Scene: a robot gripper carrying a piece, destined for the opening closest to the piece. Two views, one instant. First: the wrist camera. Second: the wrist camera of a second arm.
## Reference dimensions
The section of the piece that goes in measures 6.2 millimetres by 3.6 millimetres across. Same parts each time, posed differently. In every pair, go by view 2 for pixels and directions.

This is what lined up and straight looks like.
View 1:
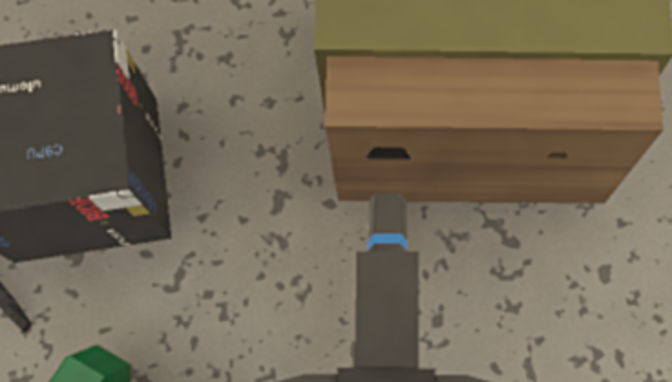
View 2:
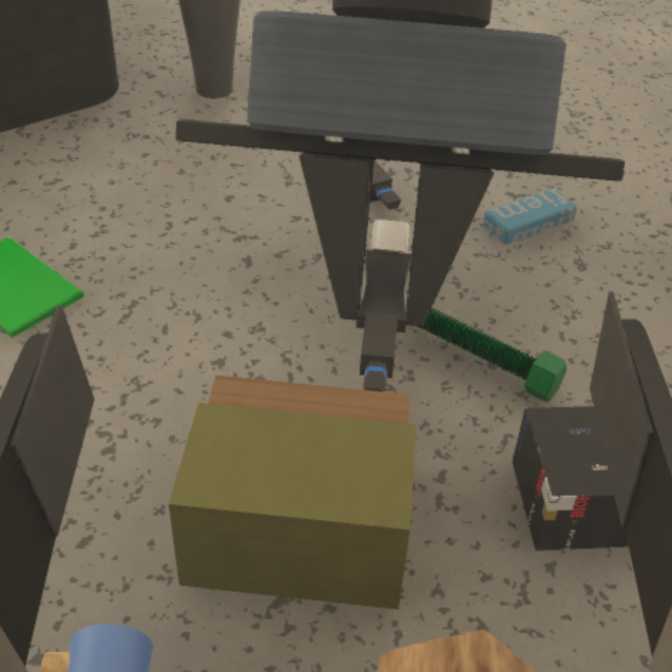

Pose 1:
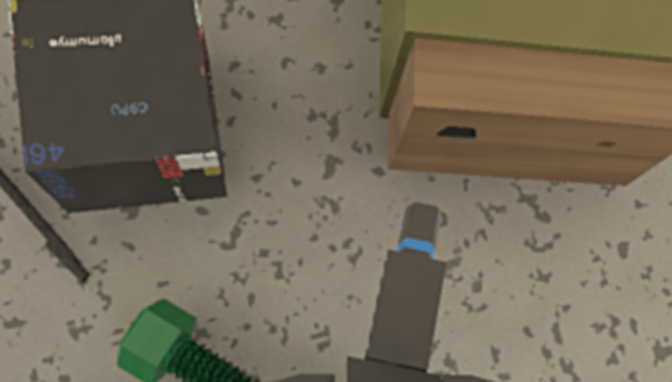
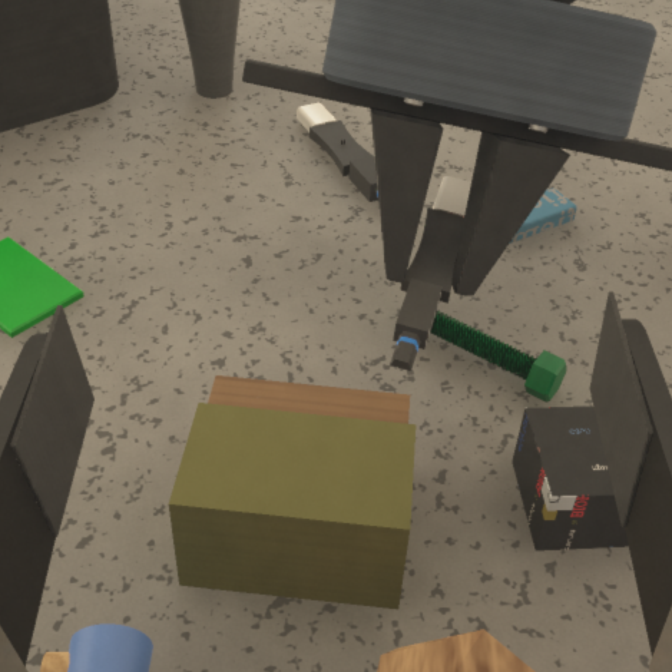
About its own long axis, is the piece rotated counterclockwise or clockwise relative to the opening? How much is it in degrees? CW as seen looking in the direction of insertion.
Counterclockwise, 3°
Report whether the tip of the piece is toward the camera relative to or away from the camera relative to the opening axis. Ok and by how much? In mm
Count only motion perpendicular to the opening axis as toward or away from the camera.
Toward, 4.0 mm
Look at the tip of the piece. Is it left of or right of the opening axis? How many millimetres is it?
Right, 6.6 mm
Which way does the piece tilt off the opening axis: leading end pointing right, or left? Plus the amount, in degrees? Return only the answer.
Left, 11°
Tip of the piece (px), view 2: [401, 364]
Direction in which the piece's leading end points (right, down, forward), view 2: [-0.29, 0.72, -0.63]

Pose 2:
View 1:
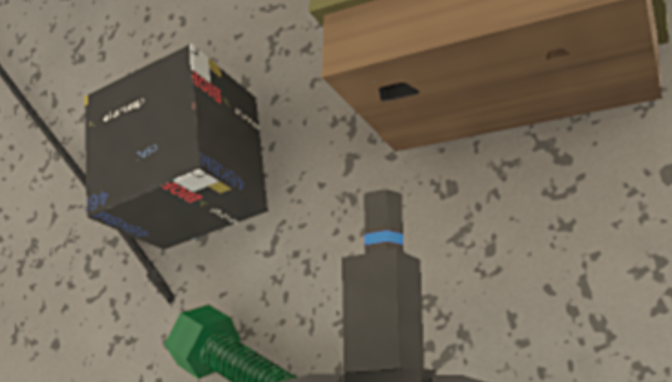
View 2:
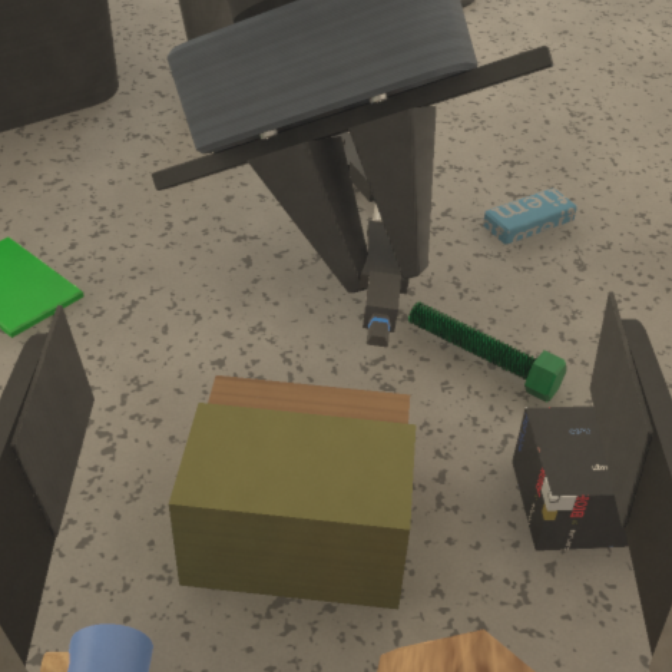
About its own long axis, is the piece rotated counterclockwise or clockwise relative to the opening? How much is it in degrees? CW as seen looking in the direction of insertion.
Counterclockwise, 3°
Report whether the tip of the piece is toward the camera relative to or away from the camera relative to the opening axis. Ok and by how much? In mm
Toward, 6.3 mm
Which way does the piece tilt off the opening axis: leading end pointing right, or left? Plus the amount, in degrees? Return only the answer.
0°
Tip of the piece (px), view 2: [377, 341]
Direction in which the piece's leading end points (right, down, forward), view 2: [-0.08, 0.57, -0.82]
